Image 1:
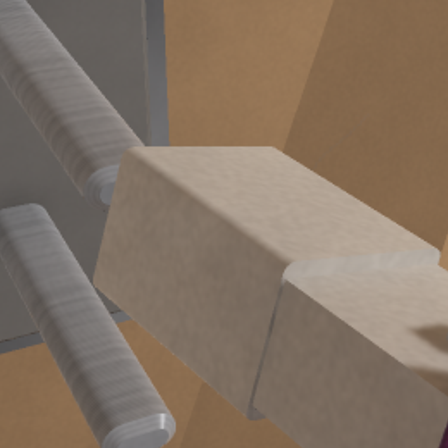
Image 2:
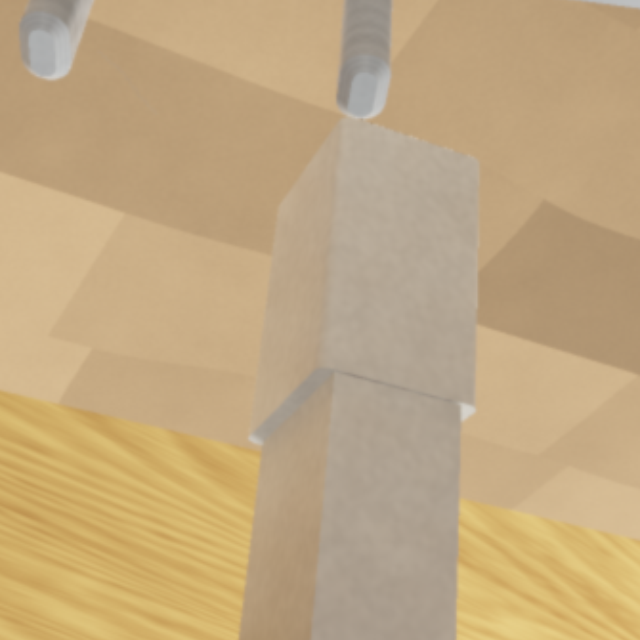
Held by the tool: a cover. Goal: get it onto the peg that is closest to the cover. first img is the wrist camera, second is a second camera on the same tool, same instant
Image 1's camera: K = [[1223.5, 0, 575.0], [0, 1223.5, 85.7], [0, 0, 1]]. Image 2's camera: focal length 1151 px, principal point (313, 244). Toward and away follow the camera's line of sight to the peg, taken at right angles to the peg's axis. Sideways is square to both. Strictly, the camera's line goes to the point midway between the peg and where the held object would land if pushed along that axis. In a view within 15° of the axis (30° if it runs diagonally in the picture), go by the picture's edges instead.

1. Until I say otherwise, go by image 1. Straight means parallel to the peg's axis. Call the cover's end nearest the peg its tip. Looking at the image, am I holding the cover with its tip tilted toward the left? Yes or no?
Yes

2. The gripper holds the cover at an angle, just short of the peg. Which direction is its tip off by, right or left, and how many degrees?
Left, 9.8 degrees

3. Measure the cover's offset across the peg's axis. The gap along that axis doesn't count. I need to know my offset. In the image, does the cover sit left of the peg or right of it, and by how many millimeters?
Right of it, 2.5 mm

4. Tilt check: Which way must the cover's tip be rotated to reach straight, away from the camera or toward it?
The tip must be rotated 5.9° away from the camera.

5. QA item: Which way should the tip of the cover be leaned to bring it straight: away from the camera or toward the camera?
The tip should be leaned 5.9° away from the camera.

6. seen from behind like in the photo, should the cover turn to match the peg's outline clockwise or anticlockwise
anticlockwise
